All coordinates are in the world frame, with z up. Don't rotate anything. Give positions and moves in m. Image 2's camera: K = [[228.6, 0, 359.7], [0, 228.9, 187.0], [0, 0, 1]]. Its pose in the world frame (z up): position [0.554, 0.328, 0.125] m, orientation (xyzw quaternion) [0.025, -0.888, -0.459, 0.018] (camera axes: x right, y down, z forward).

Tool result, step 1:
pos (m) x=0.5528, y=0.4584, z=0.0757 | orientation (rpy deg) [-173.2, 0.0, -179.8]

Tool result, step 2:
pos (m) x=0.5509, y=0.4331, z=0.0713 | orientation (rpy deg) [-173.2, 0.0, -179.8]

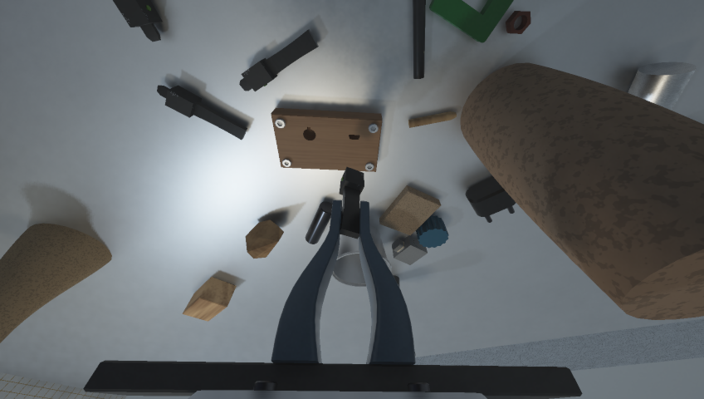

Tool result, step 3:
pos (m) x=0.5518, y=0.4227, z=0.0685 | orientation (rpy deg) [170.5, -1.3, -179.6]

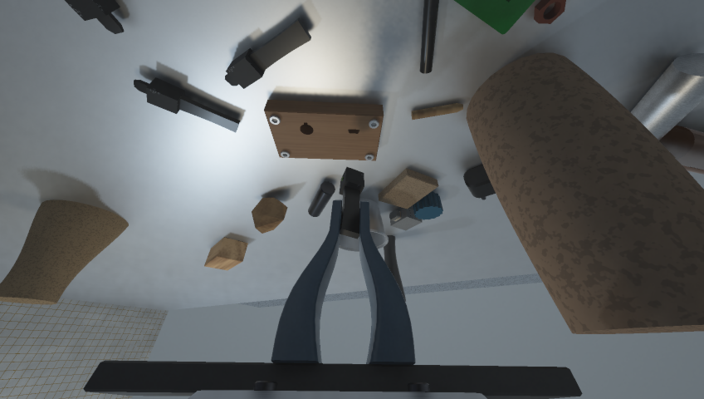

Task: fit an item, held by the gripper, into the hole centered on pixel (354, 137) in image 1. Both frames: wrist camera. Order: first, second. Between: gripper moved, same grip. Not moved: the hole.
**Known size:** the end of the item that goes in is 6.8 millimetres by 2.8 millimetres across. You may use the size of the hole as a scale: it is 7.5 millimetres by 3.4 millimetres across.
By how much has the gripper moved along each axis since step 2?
x=0.0009, y=-0.0104, z=-0.0028

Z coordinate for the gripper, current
0.0685 m

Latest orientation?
[170.5, -1.3, -179.6]
